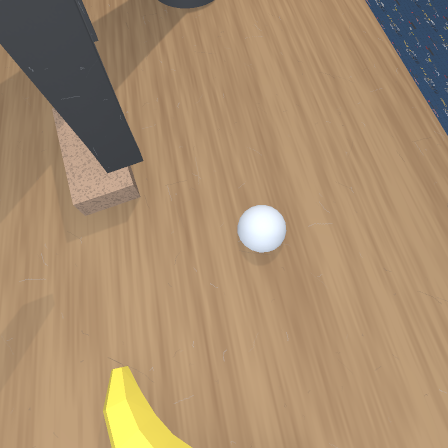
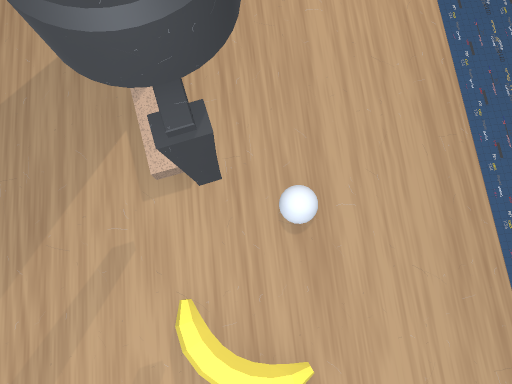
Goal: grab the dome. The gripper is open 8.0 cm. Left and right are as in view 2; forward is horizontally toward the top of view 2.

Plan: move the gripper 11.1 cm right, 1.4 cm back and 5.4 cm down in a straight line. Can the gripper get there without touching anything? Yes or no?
Yes
